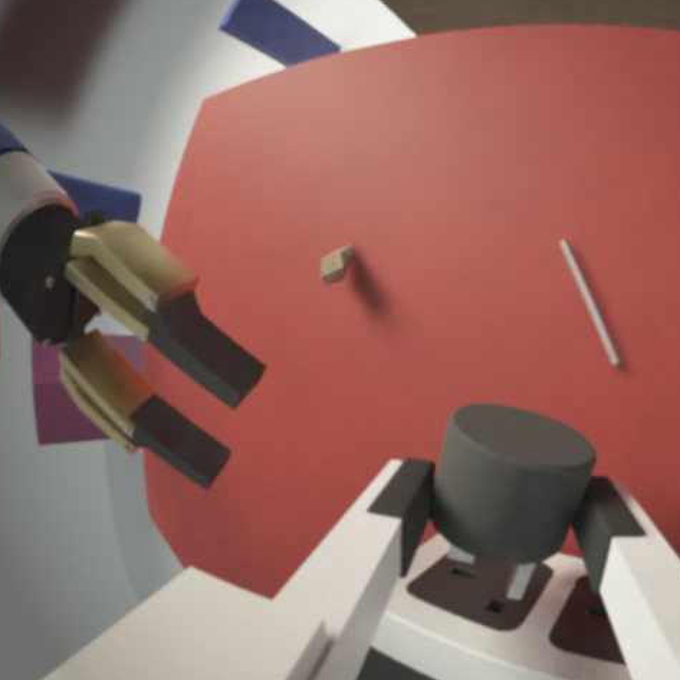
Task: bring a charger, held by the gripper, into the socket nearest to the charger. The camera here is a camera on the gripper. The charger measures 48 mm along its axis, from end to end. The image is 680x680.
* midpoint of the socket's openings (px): [484, 580]
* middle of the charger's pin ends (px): [483, 563]
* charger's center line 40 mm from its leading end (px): [517, 455]
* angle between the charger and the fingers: 83°
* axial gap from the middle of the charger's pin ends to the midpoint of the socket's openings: 12.9 mm
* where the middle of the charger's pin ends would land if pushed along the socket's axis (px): [480, 594]
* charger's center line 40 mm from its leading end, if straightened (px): [496, 445]

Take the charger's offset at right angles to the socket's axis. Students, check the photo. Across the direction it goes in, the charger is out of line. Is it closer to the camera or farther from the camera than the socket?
Closer

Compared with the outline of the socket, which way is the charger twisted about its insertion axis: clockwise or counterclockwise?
It's twisted counterclockwise.

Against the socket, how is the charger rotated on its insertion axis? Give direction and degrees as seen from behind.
Anticlockwise 23°

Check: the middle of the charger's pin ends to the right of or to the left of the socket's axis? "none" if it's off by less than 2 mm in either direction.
none

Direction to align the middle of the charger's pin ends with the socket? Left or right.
right

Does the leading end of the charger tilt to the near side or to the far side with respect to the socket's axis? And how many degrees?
far side, 7°

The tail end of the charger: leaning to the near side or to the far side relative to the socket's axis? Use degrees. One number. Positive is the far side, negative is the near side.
-7
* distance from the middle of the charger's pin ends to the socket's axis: 8.3 mm
